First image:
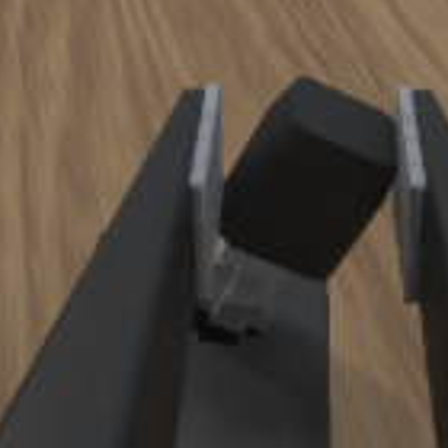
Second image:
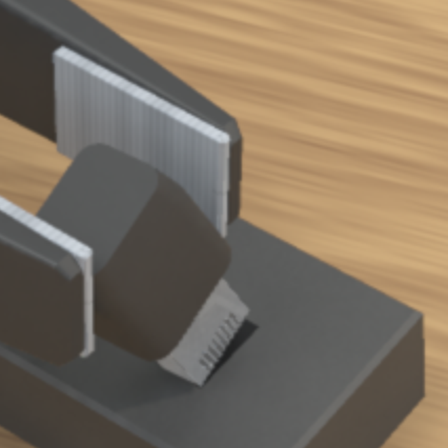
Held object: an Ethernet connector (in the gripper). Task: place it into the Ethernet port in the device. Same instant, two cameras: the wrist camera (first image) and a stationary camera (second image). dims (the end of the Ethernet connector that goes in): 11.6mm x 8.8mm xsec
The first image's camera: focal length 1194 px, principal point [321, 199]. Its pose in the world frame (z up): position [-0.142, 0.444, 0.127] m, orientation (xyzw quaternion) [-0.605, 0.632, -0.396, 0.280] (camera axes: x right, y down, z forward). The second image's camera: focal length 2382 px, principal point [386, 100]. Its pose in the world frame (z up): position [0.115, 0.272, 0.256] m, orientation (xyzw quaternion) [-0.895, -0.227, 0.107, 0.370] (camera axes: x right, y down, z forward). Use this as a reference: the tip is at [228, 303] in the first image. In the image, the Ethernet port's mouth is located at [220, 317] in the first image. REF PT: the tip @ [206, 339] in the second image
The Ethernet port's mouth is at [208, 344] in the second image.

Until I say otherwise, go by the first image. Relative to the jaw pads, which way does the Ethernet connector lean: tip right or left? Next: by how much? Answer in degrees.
Left, 27°
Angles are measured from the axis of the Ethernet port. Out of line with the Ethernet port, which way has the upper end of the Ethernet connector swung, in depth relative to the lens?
Toward the lens
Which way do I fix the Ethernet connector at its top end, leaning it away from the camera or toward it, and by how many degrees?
Away from the camera, 6°
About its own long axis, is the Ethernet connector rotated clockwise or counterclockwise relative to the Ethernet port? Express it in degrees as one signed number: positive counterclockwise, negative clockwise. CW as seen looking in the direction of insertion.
0
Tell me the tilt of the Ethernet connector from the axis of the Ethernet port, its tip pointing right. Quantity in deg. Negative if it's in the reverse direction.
-21
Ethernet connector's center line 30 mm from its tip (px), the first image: [325, 156]
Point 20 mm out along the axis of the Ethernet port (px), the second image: [196, 241]
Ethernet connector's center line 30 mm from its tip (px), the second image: [112, 234]
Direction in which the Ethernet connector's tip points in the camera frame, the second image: [0.31, 0.49, 0.81]
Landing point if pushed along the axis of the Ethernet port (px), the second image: [207, 351]
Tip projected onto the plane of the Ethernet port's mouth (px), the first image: [226, 316]
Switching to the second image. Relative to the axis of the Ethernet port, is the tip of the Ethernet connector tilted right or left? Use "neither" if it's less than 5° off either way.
Right
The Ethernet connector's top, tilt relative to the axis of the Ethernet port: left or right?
Left
